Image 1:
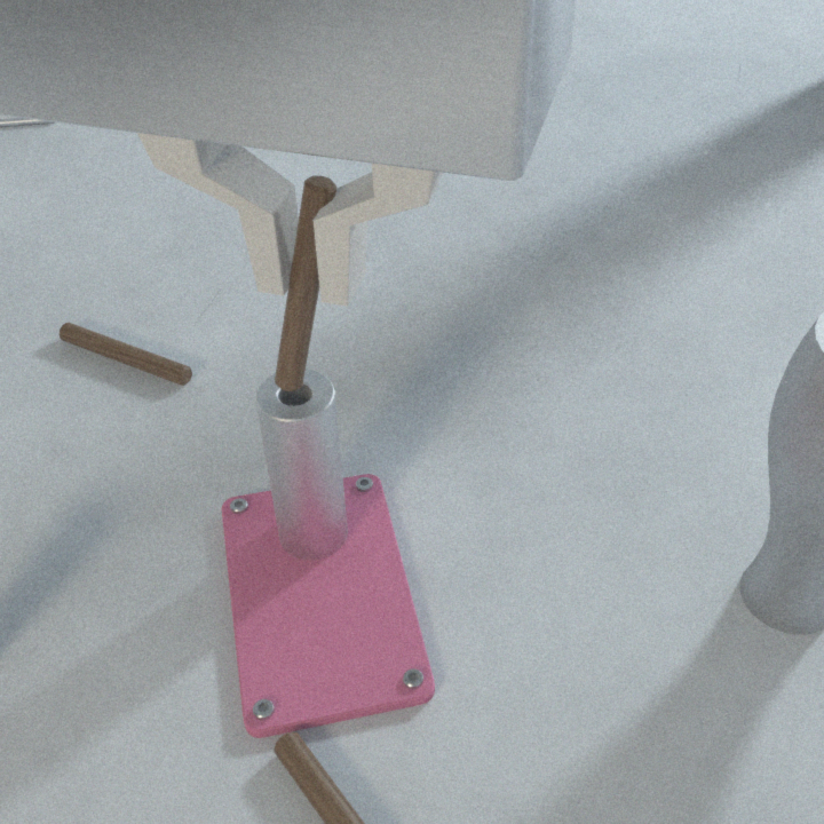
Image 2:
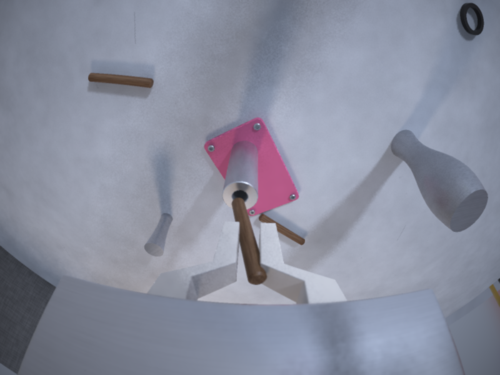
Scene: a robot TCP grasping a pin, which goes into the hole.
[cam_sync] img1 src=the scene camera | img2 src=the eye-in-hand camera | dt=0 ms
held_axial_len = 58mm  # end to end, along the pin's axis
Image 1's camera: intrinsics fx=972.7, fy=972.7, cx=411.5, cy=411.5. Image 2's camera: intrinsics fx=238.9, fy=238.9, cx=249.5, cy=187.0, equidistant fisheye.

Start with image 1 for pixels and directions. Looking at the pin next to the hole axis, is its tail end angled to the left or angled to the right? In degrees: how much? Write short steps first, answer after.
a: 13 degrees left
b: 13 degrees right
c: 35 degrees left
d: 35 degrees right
Tip at (288, 384)
50 mm back along its center line: (316, 213)
If it were straight, that would be at (265, 218)
The difference has a component of 51.1 px to the right
At about 4.44 px/mm, that's 51.1 / 4.44 = 11.5 mm
Its tail end leans asin(11.5 / 50) = 13° that way, so its tip points to the left
=> b
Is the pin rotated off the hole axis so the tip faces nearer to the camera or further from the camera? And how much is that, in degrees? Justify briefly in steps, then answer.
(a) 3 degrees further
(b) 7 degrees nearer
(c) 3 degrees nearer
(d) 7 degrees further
If it were straight, the pin would be seen about 49° from end-on
It's seen about 52° from end-on
Its tail end leans 52 - 49 = 3° further from the camera, so its tip points nearer to the camera
=> c
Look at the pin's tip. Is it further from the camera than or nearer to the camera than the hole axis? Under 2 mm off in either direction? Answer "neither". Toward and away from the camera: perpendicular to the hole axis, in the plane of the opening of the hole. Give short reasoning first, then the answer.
Image 1: tip at (288, 384), hole at (295, 393)
Image 2: tip at (237, 202), hole at (240, 196)
Let g be the gap along the axis, d the offset away from image 1's camera, and s the offset to the right in image 1
s ≈ -1.4 mm
In image 1 it looks 2.5 mm out along the axis: 0.75 g + 0.67 d = 2.5
In image 2 it looks 3.4 mm out along the axis: 0.6 g - 0.69 d - 0.4 s = 3.4
Solving: g = 3.9 mm, d = -0.7 mm
=> neither
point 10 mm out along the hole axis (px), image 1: (291, 364)
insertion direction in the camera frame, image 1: [0.02, 0.73, 0.69]
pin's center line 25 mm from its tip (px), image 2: (244, 228)
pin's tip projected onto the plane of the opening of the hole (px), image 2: (238, 198)
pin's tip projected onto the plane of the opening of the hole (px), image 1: (289, 395)
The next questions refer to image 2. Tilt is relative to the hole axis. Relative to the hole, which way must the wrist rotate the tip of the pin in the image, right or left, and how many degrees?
Right, 10 degrees
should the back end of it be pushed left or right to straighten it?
left
